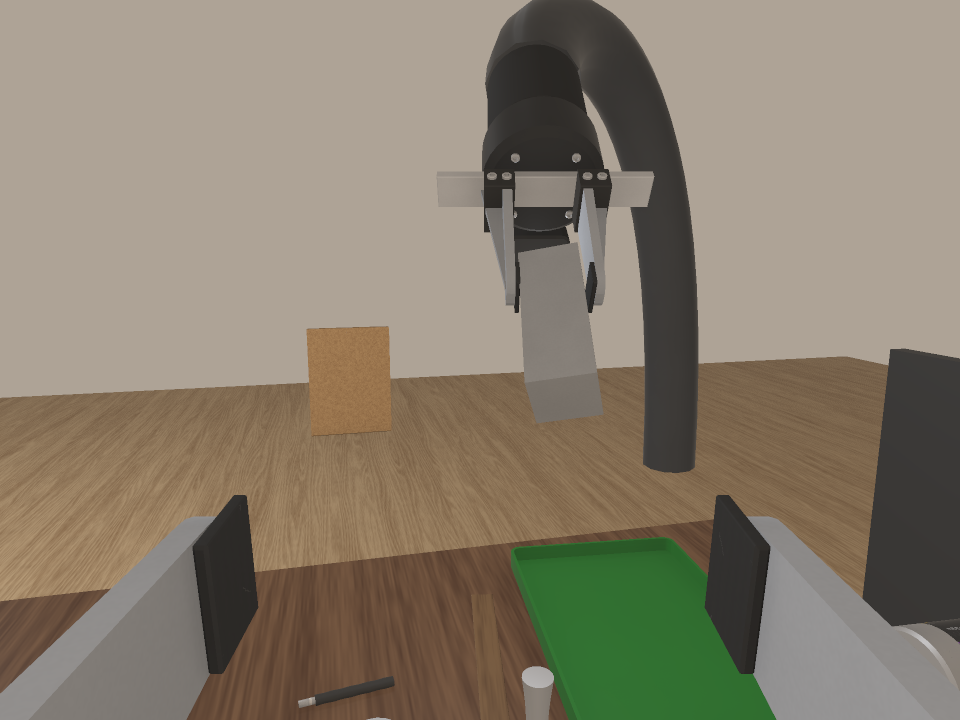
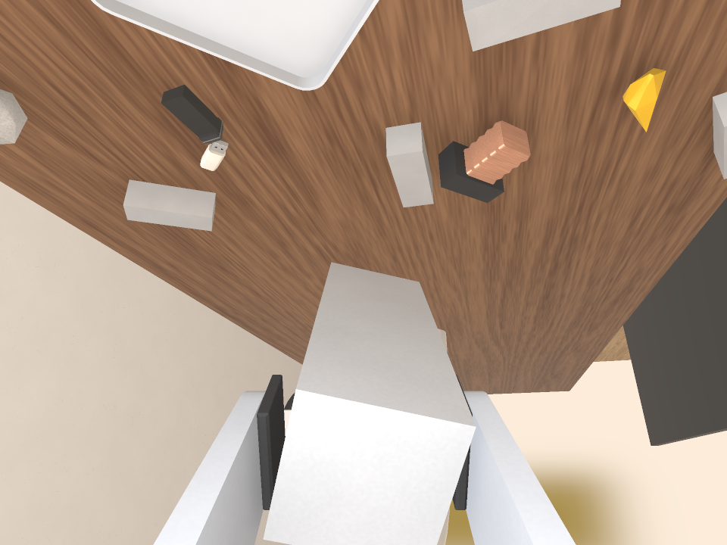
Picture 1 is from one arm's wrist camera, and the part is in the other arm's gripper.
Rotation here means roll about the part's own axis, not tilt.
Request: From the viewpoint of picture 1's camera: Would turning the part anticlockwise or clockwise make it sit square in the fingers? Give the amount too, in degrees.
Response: 13° clockwise
